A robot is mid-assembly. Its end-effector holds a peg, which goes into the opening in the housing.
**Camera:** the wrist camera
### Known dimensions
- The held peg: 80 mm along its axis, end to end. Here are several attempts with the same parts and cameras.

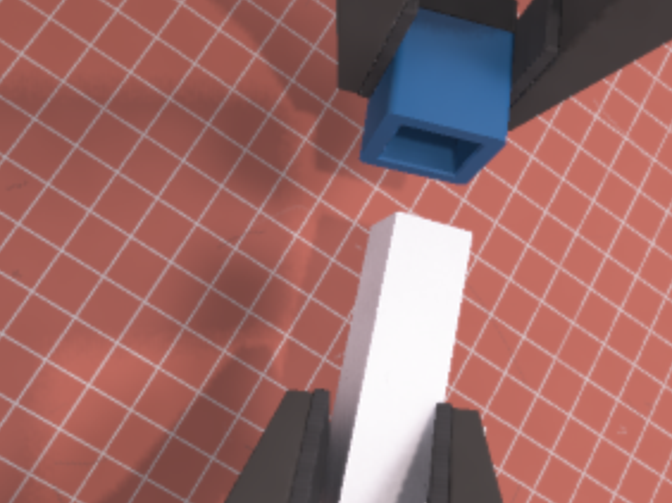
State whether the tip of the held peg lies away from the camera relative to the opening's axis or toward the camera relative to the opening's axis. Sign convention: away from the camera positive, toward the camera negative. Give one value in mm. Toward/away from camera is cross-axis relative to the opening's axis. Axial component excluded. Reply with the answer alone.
0
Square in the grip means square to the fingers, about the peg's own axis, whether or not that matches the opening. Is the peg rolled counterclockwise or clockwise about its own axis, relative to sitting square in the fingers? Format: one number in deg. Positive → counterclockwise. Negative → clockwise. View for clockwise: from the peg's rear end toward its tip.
-22
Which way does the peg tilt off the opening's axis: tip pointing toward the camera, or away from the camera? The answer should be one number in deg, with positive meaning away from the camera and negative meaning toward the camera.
-6
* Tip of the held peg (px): [420, 229]

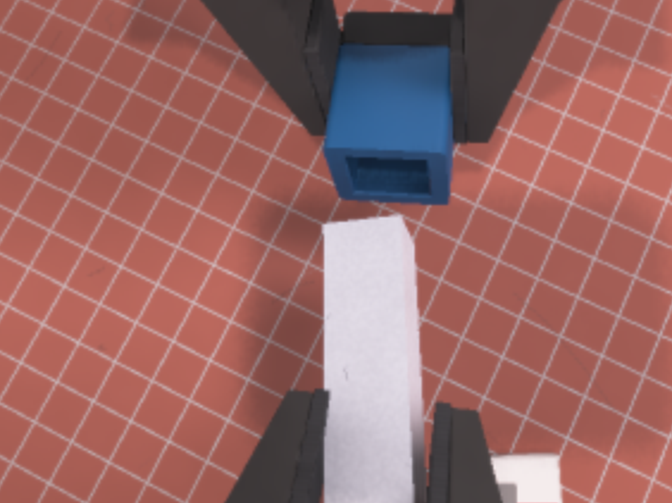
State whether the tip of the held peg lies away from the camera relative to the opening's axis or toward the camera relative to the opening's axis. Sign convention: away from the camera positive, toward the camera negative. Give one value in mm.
1
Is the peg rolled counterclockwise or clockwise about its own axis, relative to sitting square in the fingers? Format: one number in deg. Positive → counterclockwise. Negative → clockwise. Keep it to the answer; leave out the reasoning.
11
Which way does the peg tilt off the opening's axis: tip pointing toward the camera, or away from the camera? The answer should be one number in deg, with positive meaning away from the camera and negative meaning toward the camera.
1
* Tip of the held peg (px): [370, 234]

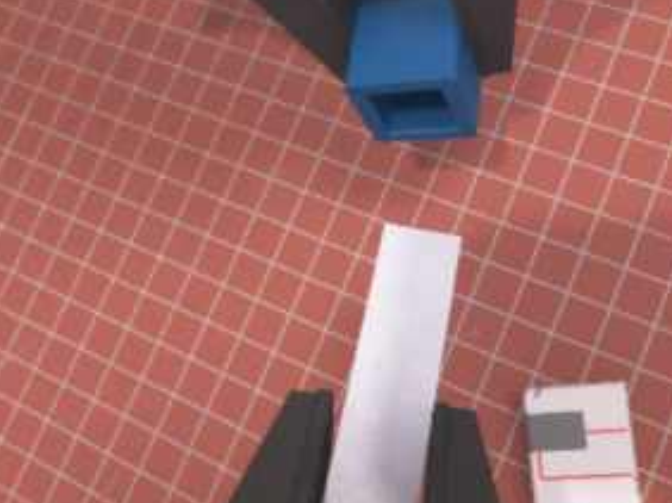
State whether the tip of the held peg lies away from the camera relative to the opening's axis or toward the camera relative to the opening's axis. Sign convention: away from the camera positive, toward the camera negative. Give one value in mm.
3
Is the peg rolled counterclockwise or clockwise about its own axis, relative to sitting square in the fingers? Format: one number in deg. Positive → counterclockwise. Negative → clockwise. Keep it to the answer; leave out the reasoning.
0
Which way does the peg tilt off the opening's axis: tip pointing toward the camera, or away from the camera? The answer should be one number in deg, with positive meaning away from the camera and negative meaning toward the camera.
9
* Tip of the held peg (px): [421, 249]

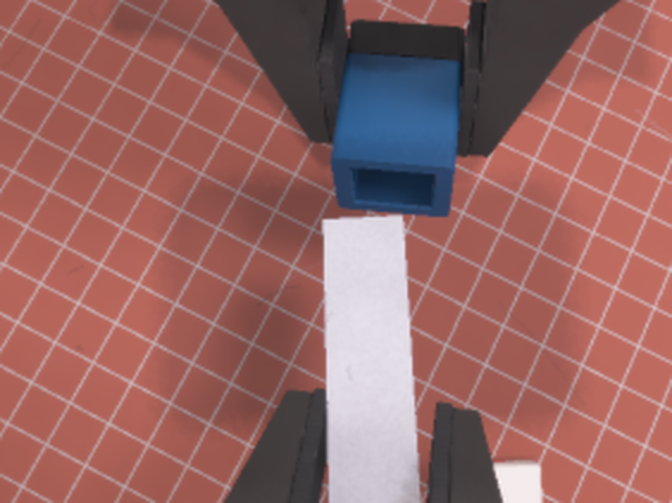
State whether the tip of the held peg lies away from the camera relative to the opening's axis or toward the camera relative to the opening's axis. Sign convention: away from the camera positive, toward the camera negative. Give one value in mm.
0
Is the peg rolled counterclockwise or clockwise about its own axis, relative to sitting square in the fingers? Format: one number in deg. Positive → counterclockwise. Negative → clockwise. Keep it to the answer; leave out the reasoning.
0
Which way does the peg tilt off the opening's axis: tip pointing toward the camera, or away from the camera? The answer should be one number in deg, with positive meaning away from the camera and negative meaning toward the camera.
0
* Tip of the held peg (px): [364, 232]
